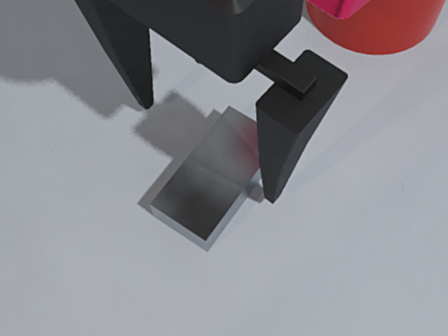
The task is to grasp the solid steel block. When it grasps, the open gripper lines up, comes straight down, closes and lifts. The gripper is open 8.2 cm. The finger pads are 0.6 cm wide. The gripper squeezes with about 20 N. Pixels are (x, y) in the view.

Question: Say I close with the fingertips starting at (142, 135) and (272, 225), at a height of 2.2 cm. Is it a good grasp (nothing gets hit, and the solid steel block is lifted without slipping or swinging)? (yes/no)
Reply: no
